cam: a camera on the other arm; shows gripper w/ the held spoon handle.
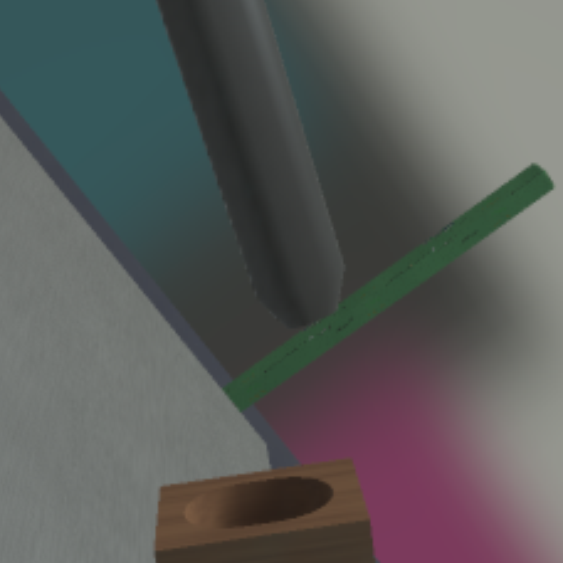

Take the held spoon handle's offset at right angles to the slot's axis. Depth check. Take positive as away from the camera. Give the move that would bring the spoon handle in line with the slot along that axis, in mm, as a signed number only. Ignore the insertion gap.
-43.8
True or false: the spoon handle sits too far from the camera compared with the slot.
True
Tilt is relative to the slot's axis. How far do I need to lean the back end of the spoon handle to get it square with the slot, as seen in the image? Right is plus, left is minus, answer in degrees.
10°
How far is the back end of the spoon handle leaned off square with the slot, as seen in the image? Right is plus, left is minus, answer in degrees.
-10°
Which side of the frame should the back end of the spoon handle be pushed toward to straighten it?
Right
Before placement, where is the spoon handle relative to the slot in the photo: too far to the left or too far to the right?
It's too far to the right.
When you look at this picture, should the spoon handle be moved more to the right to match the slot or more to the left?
left
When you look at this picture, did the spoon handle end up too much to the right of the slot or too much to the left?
right
